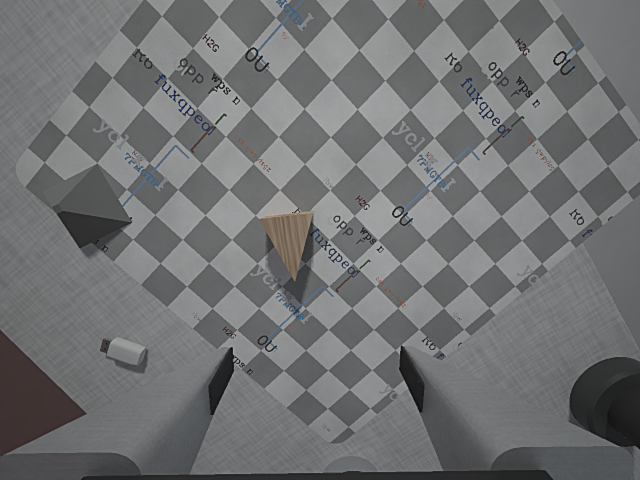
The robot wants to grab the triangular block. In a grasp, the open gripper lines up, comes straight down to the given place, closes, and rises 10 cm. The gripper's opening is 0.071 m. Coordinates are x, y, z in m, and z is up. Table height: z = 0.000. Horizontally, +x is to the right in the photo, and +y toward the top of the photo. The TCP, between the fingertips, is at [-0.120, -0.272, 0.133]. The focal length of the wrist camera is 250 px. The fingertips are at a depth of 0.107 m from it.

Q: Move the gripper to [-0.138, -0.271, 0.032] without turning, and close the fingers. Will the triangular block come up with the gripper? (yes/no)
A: no

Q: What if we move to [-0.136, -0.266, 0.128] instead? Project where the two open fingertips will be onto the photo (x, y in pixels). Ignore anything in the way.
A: [202, 338] and [362, 337]

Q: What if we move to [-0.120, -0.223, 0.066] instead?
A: [262, 225] and [370, 225]

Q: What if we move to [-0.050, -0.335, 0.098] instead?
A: [374, 414] and [490, 413]
